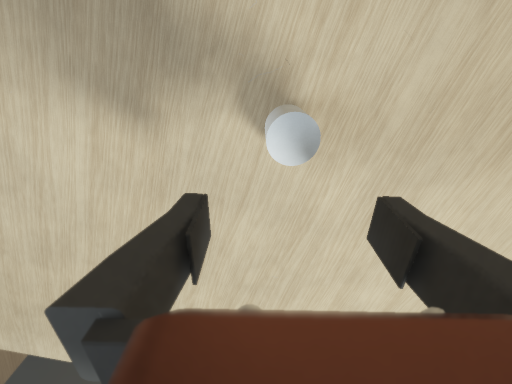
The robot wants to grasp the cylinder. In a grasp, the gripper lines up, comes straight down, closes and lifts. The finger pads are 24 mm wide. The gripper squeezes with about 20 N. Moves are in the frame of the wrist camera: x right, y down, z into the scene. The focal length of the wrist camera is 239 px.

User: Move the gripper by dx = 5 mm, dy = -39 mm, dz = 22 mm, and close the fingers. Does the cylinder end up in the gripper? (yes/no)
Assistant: no

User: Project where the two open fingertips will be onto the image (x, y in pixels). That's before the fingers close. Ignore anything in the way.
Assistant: (225, 143) and (361, 144)

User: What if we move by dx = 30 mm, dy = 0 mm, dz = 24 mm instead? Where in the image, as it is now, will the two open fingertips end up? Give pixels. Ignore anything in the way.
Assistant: (269, 211) and (403, 213)

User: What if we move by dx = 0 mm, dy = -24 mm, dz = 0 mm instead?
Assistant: (209, 164) and (371, 167)
